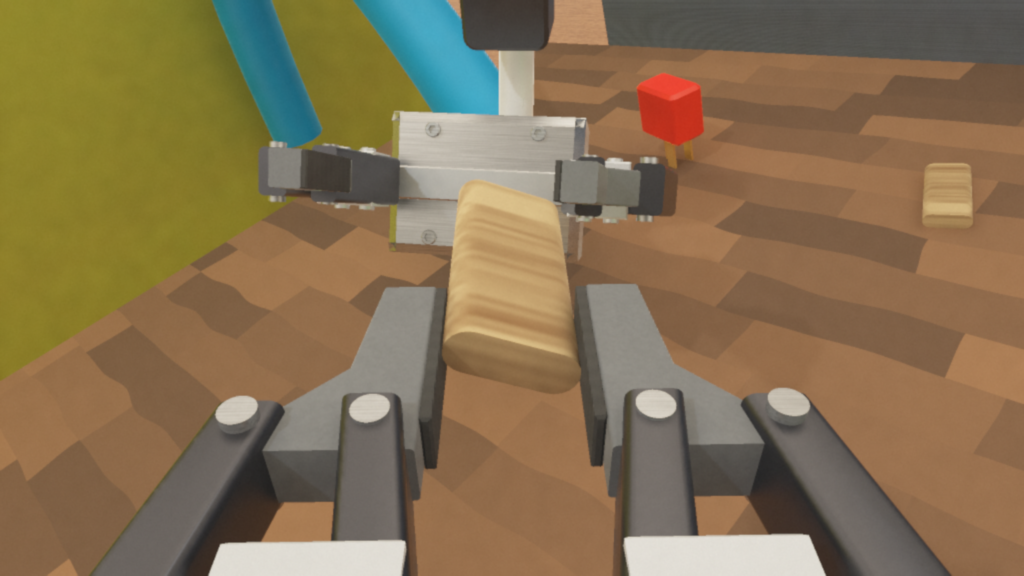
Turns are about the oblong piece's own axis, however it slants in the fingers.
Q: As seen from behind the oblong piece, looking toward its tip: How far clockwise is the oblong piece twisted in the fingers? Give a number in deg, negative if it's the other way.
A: +20
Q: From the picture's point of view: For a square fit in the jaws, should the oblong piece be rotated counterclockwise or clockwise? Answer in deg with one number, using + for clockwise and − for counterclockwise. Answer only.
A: -20
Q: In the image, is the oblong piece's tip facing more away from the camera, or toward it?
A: away
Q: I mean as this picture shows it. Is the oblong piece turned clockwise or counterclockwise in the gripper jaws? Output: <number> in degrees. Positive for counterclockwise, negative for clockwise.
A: -20
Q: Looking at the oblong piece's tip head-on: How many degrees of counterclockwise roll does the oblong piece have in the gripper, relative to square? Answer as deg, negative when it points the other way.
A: +20
